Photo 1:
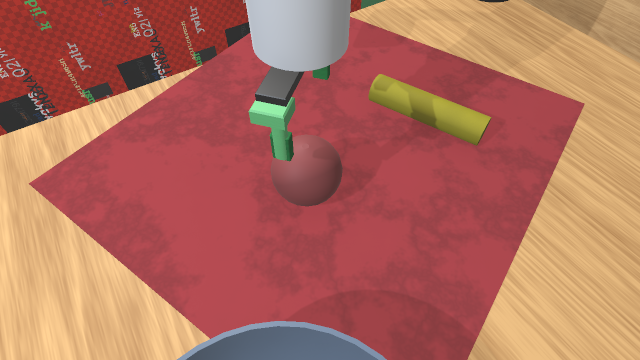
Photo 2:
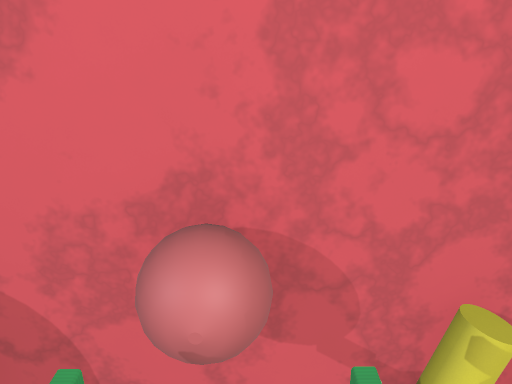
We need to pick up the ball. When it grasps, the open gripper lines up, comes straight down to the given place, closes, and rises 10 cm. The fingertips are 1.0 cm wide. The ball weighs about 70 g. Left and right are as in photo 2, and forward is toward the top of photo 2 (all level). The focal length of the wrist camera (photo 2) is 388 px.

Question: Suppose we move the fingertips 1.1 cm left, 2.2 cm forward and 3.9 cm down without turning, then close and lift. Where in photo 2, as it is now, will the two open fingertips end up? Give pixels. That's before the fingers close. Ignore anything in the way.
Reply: [89, 259] and [302, 257]

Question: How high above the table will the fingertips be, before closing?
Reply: 4.6 cm

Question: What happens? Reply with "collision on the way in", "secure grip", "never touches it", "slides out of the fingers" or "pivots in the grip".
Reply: slides out of the fingers

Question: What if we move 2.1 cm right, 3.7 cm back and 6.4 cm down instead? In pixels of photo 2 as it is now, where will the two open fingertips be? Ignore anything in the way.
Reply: [191, 338] and [357, 337]

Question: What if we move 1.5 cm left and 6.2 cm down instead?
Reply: [108, 275] and [287, 273]
